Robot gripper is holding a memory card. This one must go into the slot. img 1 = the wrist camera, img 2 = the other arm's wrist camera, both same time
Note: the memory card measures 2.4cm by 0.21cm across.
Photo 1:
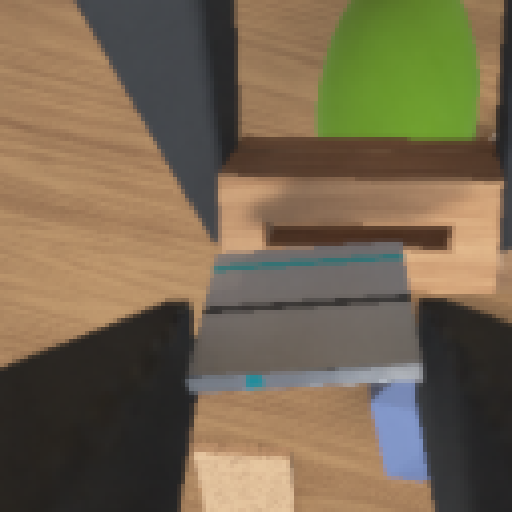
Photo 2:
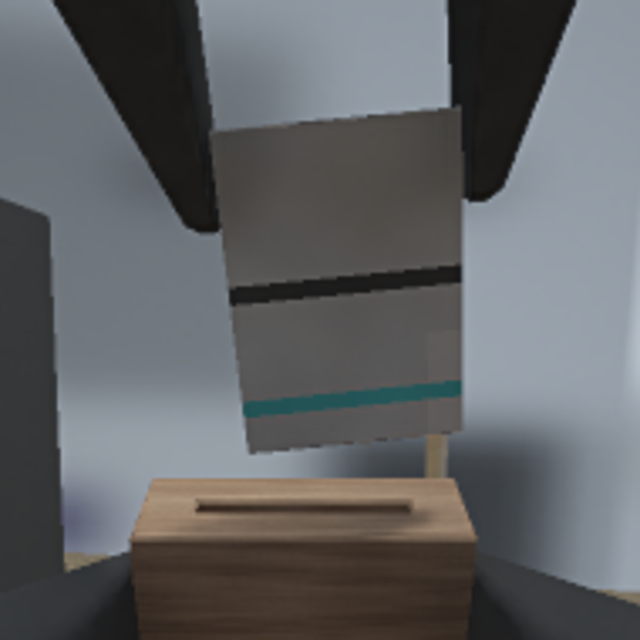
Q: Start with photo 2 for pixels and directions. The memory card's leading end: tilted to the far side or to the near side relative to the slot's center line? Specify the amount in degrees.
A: 2.7° to the near side
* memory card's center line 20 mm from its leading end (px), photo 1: (306, 324)
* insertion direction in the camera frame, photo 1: [0.12, -0.42, 0.90]
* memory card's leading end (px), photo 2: (354, 441)
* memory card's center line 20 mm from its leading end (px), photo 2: (343, 252)
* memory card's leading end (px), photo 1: (309, 254)
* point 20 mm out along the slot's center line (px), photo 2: (303, 334)
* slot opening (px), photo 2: (303, 505)
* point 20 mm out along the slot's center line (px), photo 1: (347, 293)
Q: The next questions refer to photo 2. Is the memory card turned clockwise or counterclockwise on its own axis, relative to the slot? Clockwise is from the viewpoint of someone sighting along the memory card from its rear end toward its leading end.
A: counterclockwise
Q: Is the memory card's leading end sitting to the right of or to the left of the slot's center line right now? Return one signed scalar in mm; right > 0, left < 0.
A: 6
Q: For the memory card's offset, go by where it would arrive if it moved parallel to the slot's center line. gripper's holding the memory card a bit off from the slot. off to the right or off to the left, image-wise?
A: to the right
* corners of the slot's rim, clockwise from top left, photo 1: (265, 223), (451, 227), (450, 250), (266, 246)
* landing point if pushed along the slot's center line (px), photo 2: (352, 507)
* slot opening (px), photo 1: (357, 237)
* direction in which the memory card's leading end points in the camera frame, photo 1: [0.03, -0.47, 0.88]
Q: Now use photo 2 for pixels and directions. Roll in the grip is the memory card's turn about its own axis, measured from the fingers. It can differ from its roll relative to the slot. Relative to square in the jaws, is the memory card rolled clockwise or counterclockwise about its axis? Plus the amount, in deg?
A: 4.0° counterclockwise
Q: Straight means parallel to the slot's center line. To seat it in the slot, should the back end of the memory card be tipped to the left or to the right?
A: right
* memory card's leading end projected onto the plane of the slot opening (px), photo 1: (315, 233)
